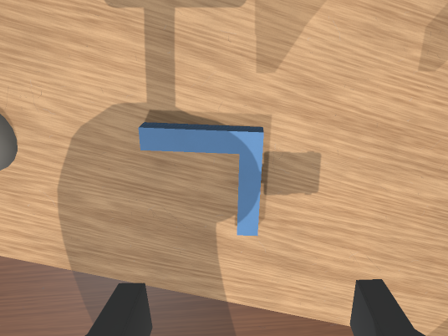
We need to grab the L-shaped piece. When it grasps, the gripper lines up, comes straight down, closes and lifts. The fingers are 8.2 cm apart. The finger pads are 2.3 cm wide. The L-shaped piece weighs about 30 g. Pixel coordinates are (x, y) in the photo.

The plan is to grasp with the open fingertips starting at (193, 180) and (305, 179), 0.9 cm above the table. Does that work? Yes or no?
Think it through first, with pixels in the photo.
Way in: clear.
The fingers overlap it by 0.5 cm from their tips.
Width at the pads: 1.6 cm
Once gripped, the pads press on it head-on.
Weight: about 30 g
Center of mass: (224, 163), 2.2 cm horizontally from the middle of where it's gripped
The pads can hold that.
Answer: Yes
